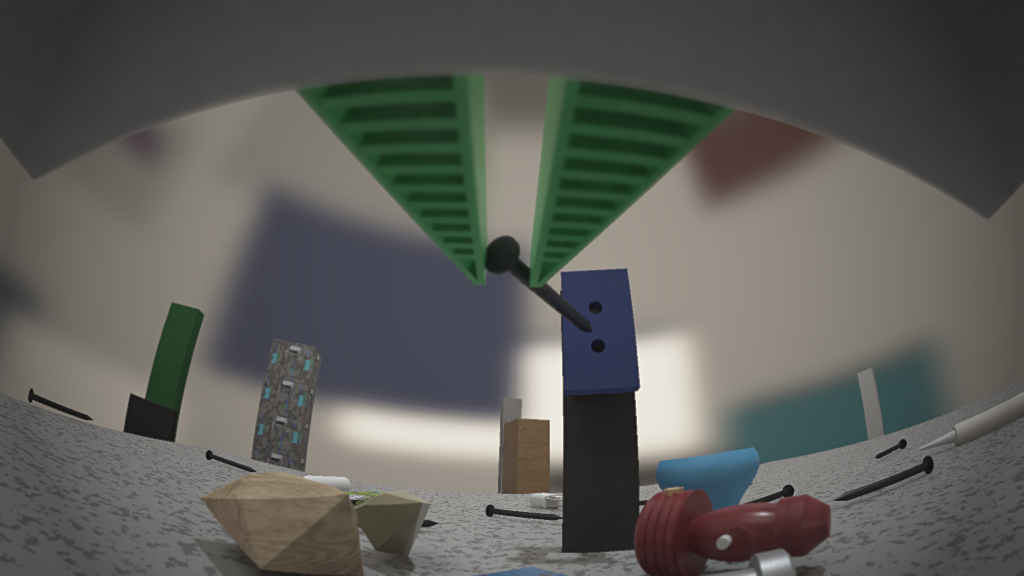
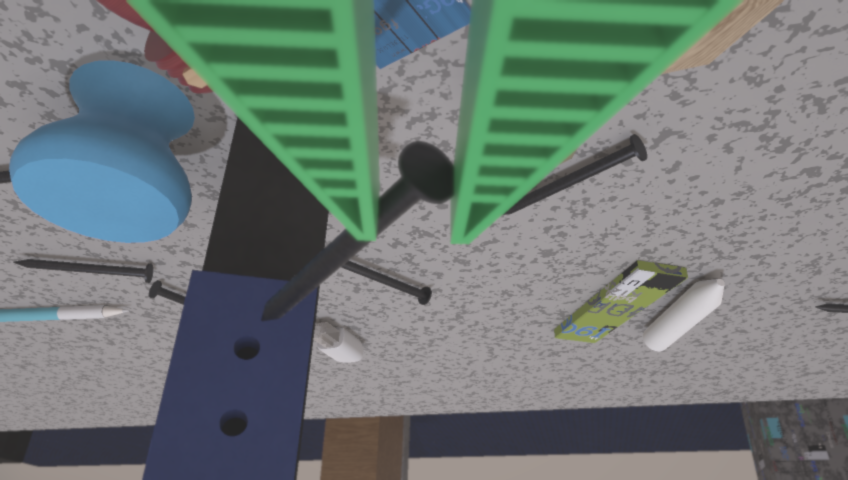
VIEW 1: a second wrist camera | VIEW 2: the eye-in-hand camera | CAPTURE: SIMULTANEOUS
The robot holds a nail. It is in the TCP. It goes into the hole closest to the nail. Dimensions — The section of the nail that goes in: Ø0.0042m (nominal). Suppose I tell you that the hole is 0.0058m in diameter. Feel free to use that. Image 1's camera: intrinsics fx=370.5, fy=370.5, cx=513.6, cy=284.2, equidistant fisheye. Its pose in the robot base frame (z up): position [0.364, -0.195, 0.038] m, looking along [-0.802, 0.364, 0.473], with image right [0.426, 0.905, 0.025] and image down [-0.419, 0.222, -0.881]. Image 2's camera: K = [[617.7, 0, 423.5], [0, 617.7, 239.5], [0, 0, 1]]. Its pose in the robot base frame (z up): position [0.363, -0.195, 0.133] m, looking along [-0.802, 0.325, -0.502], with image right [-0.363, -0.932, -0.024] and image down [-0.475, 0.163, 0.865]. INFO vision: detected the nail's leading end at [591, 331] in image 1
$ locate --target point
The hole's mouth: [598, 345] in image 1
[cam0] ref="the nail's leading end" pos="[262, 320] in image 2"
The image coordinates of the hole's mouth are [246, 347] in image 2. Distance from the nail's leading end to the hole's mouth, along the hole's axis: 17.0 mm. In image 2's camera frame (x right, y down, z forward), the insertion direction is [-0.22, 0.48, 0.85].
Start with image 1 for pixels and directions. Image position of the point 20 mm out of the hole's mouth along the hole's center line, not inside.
[601, 327]

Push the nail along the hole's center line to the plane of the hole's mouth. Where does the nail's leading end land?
[589, 346]

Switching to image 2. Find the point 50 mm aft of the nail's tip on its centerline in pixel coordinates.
[392, 204]

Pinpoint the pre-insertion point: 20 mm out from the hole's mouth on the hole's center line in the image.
[244, 313]

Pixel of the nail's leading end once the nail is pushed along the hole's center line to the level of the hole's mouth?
[262, 348]

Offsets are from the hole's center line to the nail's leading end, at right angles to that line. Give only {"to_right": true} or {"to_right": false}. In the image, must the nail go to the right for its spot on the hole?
{"to_right": false}

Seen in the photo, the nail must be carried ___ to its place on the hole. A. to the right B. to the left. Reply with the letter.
B

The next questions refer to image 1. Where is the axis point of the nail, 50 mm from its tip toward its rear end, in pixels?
[521, 272]

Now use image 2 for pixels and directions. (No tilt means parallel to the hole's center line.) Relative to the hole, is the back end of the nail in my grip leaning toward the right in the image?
Yes

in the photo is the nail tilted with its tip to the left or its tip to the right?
left

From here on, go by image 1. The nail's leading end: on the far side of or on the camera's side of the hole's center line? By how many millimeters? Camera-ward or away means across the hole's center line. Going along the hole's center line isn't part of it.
camera's side, 0.9 mm

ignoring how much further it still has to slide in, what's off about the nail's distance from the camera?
it's too close
